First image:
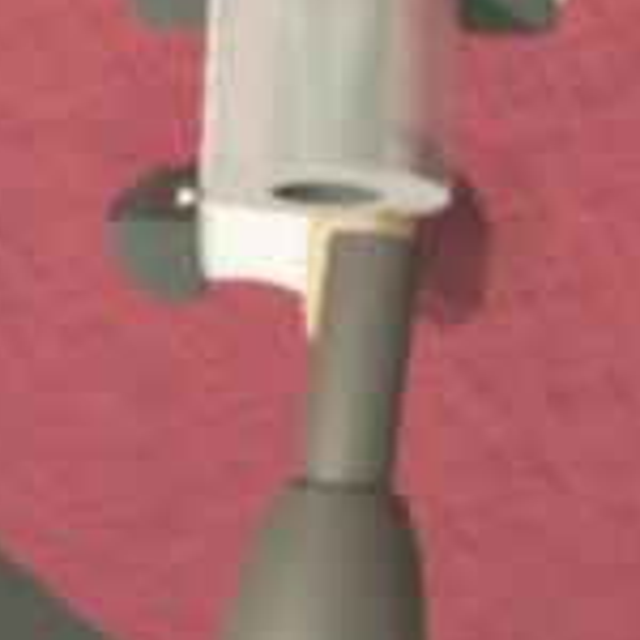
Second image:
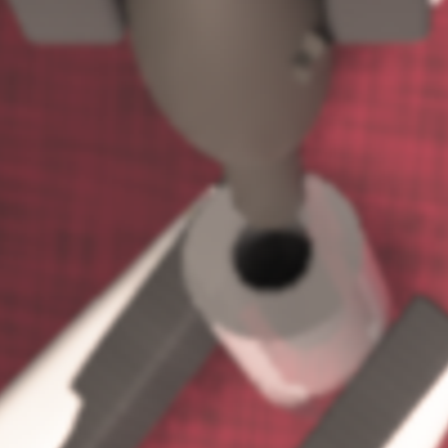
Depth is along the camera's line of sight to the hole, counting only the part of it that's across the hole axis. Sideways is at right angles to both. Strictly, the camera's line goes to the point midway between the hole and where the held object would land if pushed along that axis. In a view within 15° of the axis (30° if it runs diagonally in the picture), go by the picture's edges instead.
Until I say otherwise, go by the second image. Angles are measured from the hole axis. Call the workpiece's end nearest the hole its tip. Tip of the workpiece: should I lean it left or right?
Right.
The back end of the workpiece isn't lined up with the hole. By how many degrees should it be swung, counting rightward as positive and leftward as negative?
-6°
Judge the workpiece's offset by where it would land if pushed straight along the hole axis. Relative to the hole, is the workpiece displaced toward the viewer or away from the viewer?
Away from the viewer
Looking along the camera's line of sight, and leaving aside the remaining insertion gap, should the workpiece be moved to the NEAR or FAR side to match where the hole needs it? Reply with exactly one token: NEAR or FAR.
NEAR
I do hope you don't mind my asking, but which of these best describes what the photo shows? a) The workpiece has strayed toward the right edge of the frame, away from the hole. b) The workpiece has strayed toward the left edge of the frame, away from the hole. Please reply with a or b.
a
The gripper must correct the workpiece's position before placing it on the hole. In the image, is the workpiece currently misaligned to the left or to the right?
To the right
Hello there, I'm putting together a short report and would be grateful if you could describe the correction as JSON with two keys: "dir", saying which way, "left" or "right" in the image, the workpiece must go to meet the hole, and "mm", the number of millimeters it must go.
{"dir": "left", "mm": 2}
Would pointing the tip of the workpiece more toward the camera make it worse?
No
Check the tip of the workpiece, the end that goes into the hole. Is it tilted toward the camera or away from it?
Away from it
